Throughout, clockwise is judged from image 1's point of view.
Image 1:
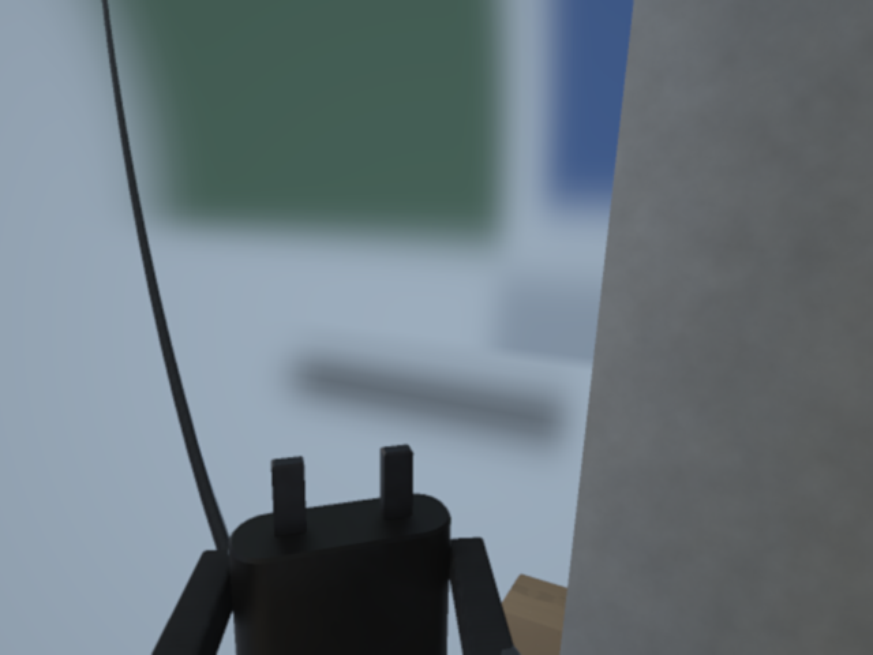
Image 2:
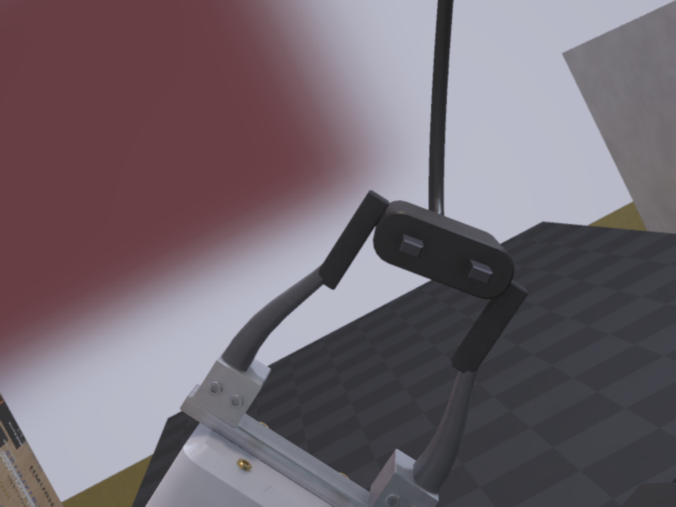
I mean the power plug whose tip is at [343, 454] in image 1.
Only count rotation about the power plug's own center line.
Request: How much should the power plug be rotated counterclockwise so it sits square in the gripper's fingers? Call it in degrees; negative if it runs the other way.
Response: -12
